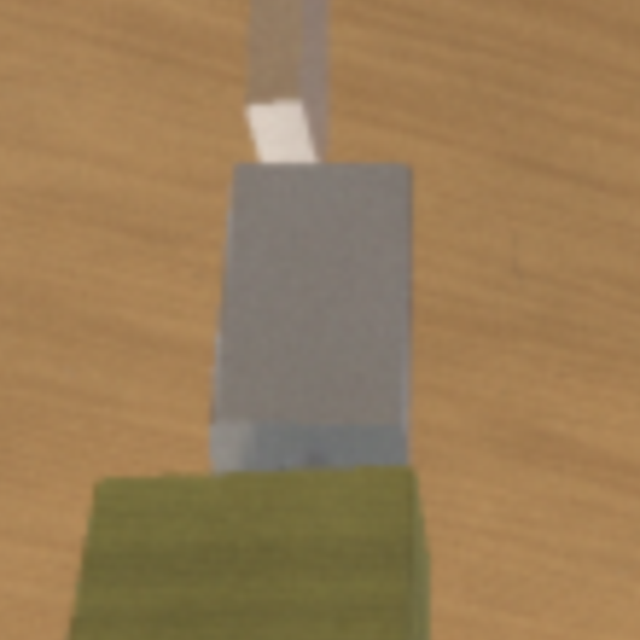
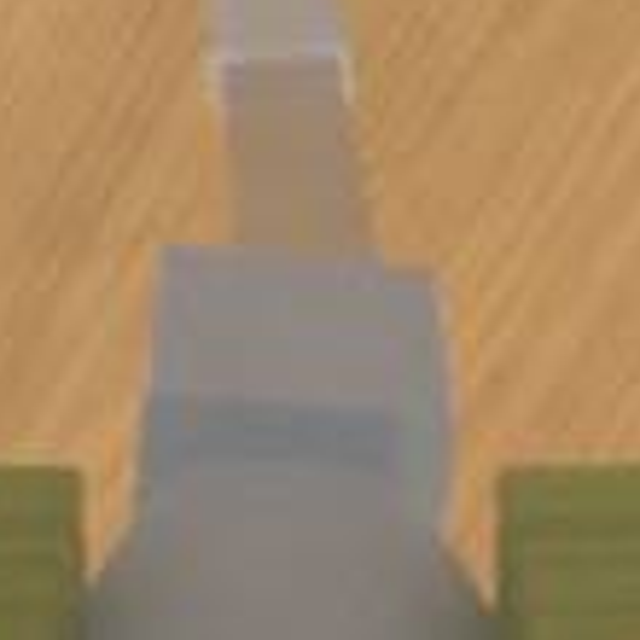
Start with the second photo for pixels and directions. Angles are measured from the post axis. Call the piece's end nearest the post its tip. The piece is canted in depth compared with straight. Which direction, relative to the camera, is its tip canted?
Toward the camera

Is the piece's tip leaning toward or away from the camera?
It's leaning toward the camera.

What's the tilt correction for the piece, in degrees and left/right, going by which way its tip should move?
3° left

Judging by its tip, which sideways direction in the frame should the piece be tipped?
Left

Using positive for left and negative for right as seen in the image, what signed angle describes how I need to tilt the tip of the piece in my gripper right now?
3°

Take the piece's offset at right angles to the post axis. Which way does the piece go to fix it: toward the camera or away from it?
Away from the camera, 2.7 mm.

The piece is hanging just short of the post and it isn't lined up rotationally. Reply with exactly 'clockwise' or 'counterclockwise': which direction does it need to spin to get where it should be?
counterclockwise

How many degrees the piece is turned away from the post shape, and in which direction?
8° clockwise

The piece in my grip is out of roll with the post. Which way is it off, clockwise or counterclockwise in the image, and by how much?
Clockwise, by 8°.

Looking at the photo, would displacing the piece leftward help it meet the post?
No
